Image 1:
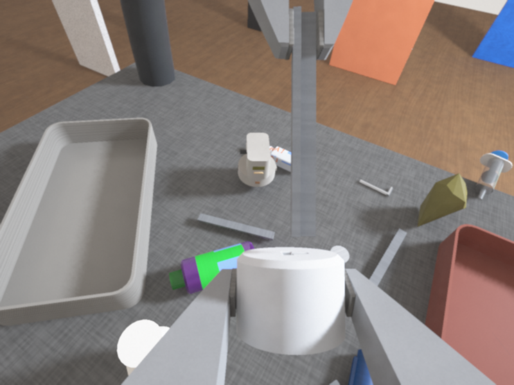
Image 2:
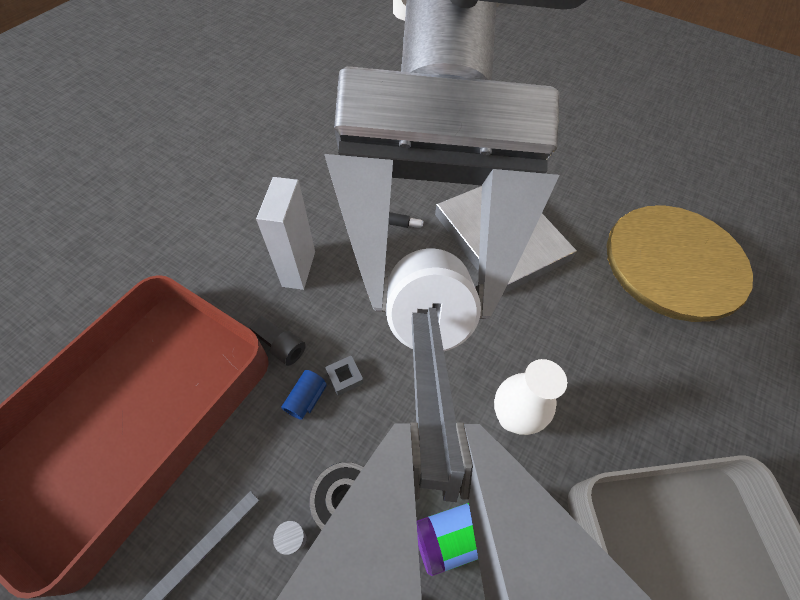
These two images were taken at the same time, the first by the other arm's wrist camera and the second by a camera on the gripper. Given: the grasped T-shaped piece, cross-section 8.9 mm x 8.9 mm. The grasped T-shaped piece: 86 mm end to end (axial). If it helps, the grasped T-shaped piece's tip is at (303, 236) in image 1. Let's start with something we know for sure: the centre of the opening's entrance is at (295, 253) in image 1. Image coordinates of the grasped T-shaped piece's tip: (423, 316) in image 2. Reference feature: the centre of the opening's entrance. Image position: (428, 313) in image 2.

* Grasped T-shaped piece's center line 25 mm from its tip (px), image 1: (303, 169)
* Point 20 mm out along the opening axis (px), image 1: (294, 199)
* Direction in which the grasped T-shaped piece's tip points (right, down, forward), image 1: [-0.01, 1.00, -0.06]
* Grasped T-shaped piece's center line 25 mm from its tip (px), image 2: (426, 348)
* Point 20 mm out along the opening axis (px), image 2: (432, 337)
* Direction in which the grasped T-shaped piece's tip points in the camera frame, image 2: [0.00, -0.40, 0.92]
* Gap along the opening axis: 6 mm
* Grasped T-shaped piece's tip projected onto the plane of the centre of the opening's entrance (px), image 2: (422, 309)
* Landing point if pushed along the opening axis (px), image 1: (303, 253)
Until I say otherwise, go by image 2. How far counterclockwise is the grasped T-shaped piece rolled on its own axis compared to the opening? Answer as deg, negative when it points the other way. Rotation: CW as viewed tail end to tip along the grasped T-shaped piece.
-3
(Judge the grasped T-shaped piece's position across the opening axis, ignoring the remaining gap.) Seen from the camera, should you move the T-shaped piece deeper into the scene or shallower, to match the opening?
Deeper
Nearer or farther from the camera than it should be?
nearer
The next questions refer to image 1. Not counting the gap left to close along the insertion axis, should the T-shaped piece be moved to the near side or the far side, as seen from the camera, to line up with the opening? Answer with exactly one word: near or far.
far
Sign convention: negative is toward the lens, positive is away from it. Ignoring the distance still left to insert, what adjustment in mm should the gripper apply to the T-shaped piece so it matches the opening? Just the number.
1
